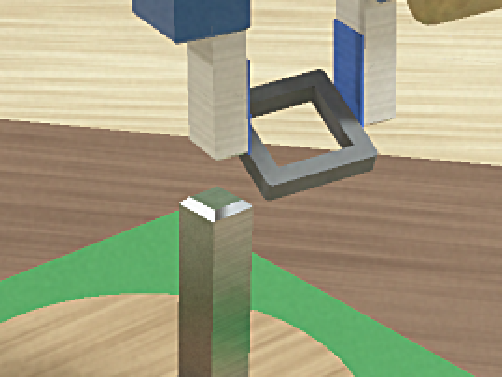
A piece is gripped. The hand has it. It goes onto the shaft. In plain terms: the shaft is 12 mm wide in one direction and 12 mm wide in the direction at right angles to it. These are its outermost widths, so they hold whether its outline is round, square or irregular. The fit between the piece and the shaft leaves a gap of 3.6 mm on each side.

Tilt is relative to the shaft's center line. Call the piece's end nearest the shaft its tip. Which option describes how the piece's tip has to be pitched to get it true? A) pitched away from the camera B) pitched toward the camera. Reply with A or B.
B
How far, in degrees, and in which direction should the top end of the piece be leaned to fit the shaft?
7° to the left
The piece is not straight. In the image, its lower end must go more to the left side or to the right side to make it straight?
right
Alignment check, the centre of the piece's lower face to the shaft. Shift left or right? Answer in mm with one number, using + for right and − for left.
-17.3
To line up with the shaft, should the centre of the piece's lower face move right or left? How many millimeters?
17.3 mm left
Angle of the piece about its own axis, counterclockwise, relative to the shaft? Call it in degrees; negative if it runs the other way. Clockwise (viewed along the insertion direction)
-14
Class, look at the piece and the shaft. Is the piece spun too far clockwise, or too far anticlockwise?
clockwise
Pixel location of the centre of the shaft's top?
(216, 198)
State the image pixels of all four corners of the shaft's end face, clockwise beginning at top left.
(189, 197), (217, 186), (242, 199), (214, 210)
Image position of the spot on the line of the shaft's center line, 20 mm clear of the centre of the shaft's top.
(217, 120)
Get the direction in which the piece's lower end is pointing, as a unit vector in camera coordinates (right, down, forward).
[-0.08, 0.68, 0.73]
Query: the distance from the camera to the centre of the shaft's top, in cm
48.5 cm
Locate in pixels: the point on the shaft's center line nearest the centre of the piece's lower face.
(216, 146)
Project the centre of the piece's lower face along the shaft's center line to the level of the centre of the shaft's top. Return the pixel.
(291, 193)
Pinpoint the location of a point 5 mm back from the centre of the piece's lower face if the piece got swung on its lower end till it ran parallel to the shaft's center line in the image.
(293, 122)
